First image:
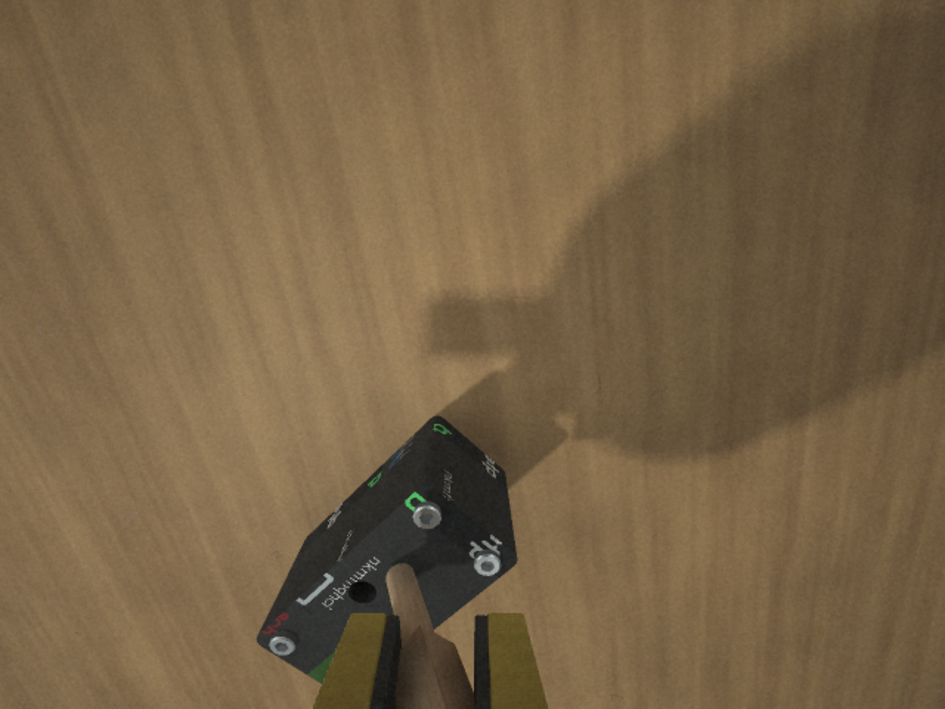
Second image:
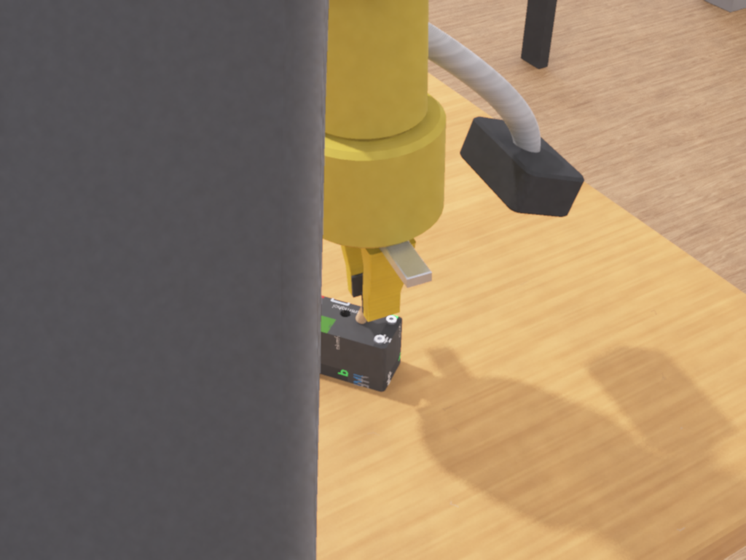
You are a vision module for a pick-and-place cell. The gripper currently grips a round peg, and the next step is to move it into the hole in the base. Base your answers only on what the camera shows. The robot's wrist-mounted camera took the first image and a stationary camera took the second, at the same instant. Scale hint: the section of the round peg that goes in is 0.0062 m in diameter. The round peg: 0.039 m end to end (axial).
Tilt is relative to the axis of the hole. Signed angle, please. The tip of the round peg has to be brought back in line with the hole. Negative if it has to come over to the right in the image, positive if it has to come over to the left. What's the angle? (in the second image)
-16°
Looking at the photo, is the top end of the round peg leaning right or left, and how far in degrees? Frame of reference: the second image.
Right, 16°
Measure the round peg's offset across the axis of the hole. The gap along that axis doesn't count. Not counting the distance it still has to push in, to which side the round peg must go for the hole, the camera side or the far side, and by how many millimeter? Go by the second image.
To the far side, 6.3 mm.
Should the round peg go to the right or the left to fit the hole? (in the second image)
It should go to the left.
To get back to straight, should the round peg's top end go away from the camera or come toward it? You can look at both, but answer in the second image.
Away
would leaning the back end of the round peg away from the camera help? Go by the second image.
yes
